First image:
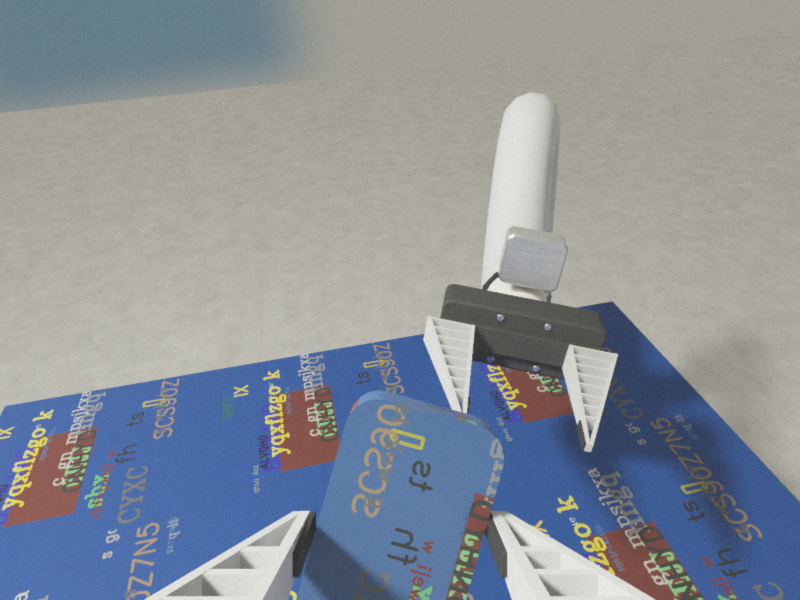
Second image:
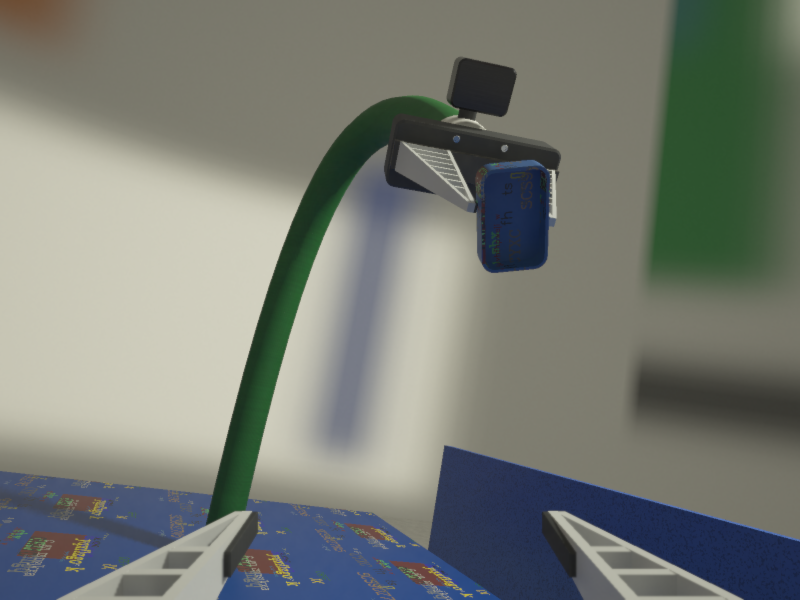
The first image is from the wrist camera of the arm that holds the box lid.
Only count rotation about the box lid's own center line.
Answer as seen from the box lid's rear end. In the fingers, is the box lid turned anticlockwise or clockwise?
Clockwise

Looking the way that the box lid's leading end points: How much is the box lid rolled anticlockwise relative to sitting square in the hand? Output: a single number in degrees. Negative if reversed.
-16

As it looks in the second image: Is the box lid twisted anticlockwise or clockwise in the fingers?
Anticlockwise

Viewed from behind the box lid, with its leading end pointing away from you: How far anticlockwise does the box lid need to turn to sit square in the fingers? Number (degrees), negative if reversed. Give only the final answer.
16

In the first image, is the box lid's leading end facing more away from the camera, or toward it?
Away
